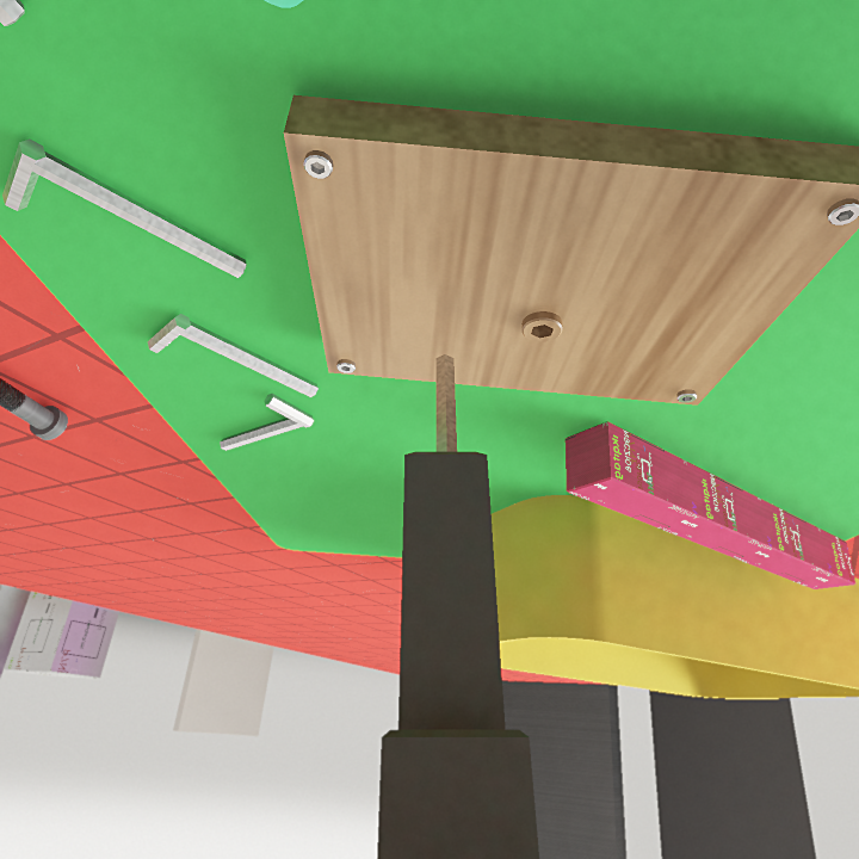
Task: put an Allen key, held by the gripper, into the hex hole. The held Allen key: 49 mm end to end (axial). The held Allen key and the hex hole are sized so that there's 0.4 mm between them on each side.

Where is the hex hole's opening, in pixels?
(542, 331)

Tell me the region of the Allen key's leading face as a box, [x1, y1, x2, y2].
[435, 353, 453, 369]

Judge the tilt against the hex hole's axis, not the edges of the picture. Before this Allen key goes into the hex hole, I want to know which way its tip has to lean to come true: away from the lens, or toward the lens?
Toward the lens

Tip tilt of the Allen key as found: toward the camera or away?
As found, the tip is tilted 20° away from the camera.

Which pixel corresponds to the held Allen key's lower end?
(444, 361)

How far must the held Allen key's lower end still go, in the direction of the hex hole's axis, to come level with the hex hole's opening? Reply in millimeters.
9 mm

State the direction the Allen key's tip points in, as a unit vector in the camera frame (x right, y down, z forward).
[0.01, -0.69, 0.73]

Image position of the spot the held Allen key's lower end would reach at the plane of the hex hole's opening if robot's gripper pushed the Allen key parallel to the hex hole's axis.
(447, 328)

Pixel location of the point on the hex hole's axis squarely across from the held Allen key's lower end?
(542, 364)

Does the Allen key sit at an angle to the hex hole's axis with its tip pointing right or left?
left

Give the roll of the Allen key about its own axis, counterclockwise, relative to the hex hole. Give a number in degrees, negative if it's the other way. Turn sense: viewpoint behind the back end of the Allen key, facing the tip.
3
